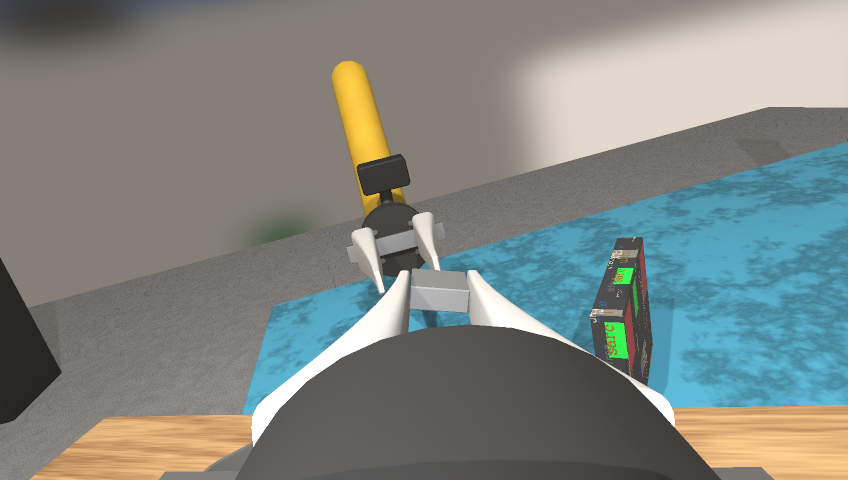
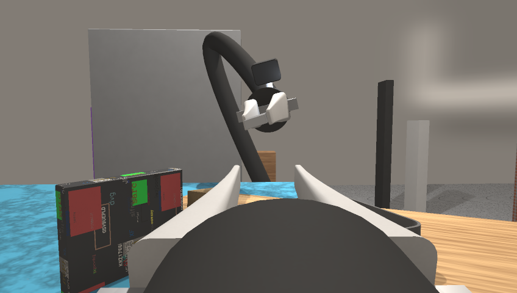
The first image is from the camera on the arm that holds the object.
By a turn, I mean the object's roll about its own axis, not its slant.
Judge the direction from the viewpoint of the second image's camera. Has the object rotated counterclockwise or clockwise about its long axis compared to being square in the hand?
Counterclockwise
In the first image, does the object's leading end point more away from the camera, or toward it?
Away
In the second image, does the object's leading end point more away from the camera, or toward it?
Toward
